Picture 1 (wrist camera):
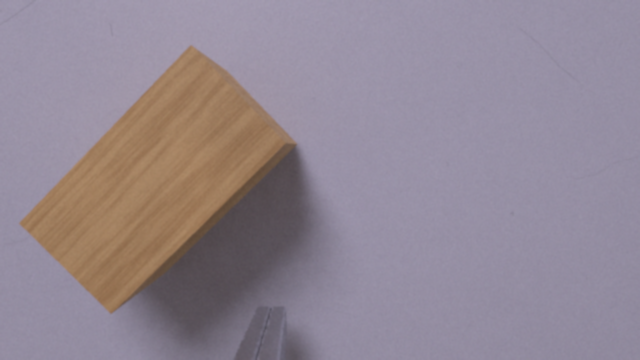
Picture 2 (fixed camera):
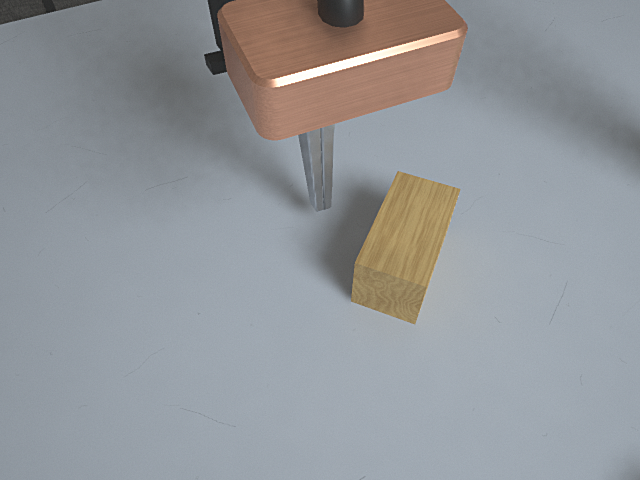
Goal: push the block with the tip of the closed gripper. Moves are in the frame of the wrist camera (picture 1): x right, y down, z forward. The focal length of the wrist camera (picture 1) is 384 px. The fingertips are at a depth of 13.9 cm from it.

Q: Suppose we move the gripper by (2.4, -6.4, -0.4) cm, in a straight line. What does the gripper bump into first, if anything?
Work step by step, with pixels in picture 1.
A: Path of the gripper's tip: (272, 317) to (340, 138)
Height above the table: 1.4 cm to 1.2 cm
Nothing is in the way.
Answer: Nothing

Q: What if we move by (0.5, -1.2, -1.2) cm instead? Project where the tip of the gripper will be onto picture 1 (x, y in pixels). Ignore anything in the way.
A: (283, 295)

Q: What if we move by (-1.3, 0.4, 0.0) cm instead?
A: (235, 327)

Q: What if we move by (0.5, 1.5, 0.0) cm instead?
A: (287, 358)

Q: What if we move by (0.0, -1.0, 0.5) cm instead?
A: (274, 286)
